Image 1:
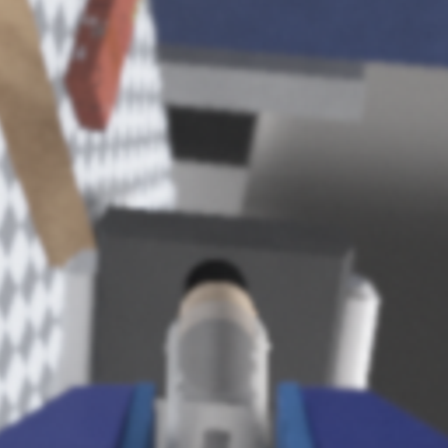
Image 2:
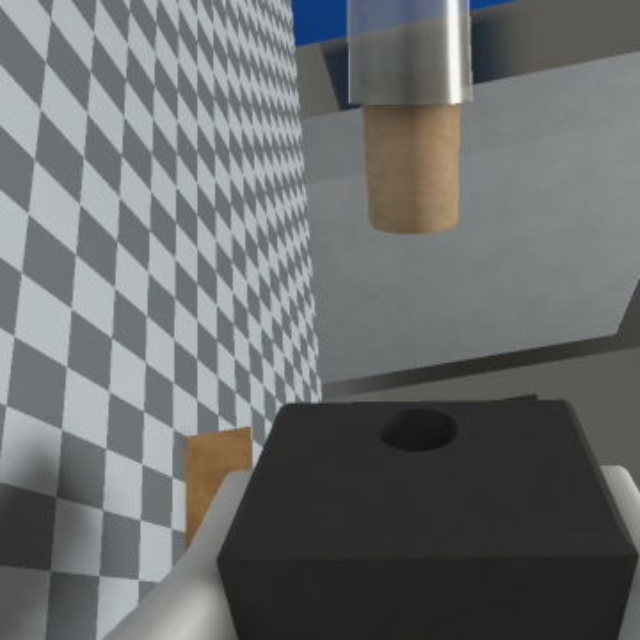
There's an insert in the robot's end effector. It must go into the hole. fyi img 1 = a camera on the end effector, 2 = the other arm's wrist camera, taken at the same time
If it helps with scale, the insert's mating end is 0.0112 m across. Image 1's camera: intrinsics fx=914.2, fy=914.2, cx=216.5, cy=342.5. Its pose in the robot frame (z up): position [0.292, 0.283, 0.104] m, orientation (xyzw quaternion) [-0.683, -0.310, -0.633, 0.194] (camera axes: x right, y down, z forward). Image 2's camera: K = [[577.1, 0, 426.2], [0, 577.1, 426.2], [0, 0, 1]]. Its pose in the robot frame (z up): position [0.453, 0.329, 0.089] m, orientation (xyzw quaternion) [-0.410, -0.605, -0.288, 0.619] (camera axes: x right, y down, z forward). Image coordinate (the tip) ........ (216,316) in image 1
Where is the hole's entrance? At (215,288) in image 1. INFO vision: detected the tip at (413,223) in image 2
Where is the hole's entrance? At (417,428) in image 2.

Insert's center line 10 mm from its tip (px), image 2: (411,135)
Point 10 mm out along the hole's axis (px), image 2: (416,366)
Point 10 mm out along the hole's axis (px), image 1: (215,306)
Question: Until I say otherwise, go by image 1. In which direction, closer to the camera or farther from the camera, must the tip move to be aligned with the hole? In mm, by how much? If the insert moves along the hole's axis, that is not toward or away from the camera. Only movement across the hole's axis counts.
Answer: 4.4 mm farther
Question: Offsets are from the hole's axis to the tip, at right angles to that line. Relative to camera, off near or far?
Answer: Near
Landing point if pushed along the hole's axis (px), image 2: (417,413)
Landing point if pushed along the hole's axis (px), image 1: (216,266)
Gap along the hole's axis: 27.7 mm
